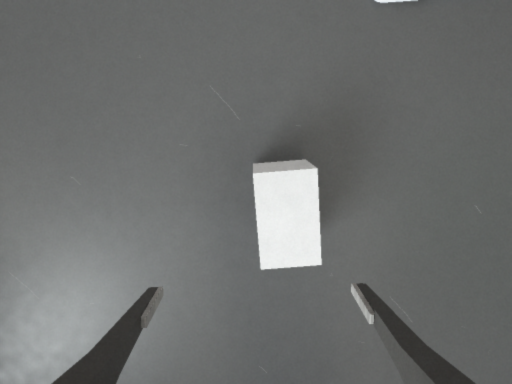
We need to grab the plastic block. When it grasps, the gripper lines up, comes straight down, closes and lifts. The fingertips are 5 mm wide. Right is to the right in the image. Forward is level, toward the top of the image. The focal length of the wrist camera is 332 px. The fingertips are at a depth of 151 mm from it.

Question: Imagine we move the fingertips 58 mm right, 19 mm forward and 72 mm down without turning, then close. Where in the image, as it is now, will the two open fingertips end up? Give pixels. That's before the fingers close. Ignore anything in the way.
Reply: (279, 208) and (409, 206)

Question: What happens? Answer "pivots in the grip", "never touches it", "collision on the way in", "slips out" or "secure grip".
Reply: collision on the way in
